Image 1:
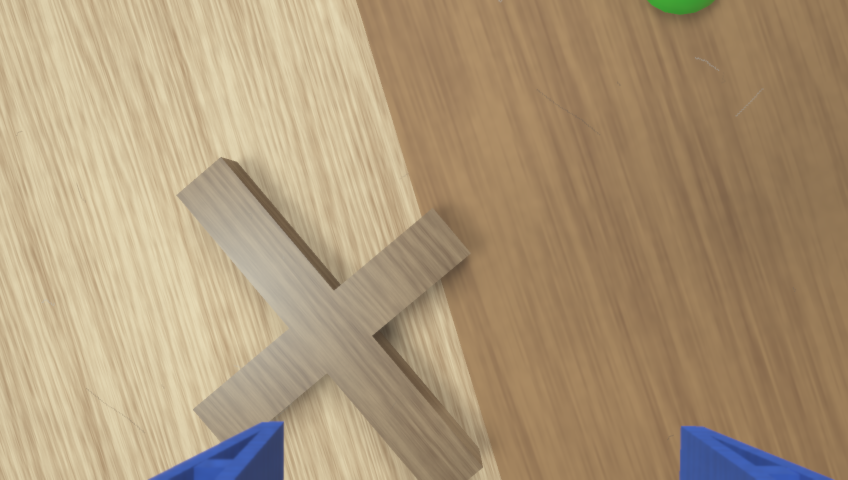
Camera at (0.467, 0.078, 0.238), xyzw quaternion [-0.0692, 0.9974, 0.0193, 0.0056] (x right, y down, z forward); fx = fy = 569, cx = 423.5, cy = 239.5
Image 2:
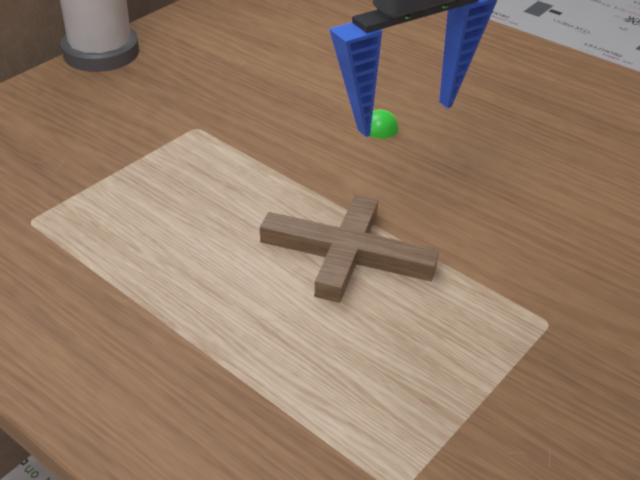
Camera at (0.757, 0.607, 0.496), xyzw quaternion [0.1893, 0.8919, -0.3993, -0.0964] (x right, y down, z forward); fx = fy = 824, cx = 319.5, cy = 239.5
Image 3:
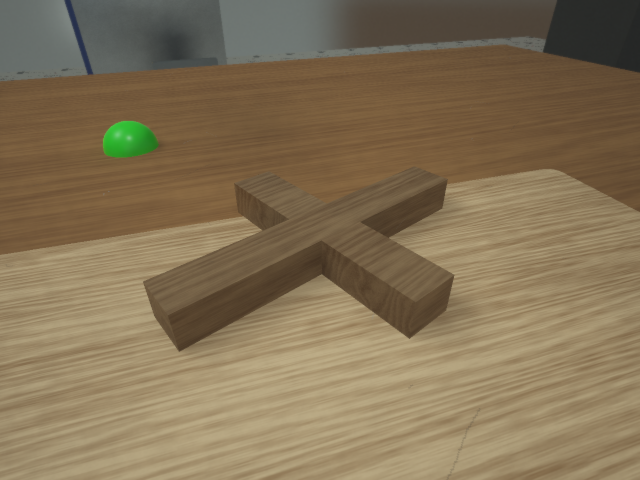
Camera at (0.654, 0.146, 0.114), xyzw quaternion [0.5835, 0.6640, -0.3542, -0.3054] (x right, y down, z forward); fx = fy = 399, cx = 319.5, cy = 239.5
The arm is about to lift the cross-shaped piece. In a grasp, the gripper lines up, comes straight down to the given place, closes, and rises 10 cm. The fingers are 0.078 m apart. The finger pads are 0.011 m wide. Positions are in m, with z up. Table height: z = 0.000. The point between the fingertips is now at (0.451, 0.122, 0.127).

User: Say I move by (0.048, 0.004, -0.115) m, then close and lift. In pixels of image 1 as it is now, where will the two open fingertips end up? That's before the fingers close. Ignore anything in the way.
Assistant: (239, 326) and (434, 328)

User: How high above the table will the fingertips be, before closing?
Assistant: 0.012 m

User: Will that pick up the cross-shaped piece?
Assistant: Yes.

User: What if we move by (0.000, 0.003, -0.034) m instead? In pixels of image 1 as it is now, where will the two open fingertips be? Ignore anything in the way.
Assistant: (316, 407) and (621, 410)

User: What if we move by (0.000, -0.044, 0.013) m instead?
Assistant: (297, 232) and (752, 235)

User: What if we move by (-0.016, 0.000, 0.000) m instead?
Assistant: (362, 461) and (759, 466)

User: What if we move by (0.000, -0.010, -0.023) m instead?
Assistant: (314, 369) and (643, 372)
